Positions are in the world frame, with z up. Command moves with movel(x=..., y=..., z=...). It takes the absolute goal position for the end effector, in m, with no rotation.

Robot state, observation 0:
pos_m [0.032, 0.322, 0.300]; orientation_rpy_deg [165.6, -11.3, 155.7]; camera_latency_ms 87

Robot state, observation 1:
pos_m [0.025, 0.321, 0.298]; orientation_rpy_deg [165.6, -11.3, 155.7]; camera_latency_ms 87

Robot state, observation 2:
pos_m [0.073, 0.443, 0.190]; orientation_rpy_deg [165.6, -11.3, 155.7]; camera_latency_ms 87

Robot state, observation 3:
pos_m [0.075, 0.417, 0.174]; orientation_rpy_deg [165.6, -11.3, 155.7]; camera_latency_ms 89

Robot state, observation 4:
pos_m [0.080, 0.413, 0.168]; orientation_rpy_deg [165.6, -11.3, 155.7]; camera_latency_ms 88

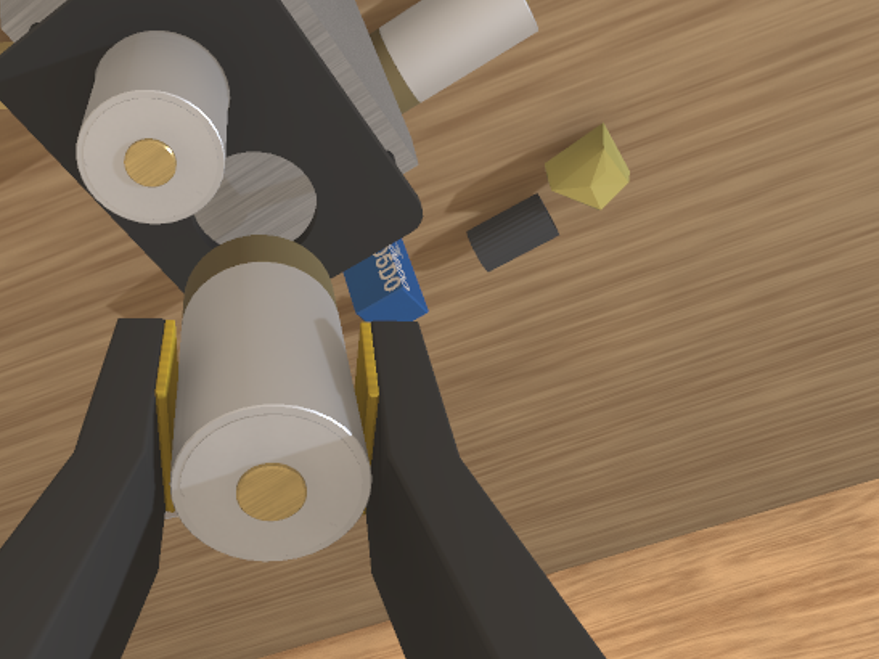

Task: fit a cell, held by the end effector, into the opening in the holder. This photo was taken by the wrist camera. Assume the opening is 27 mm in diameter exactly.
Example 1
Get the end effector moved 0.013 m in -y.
movel(x=0.080, y=0.400, z=0.168)
